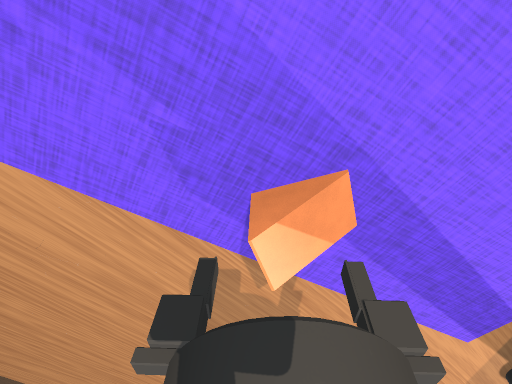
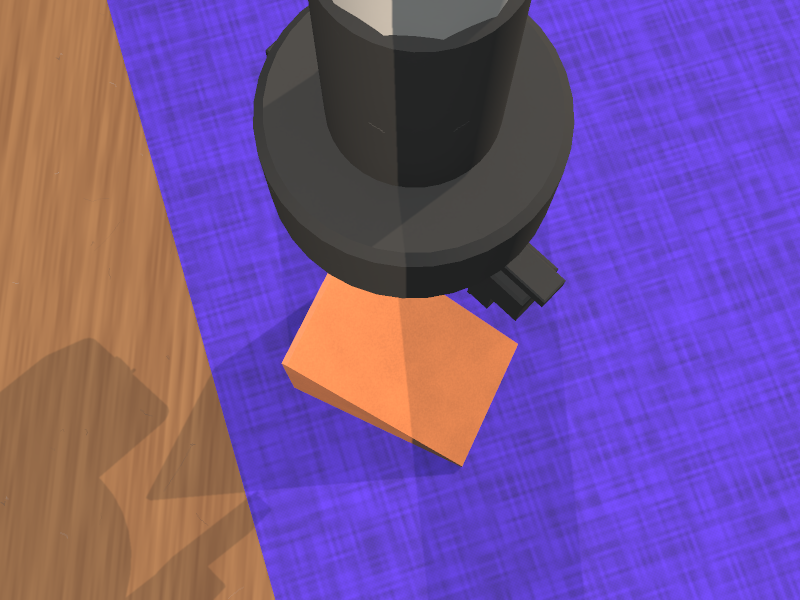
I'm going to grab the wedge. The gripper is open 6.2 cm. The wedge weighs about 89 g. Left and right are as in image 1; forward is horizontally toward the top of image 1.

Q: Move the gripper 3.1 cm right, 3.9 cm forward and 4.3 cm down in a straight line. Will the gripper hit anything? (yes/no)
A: no
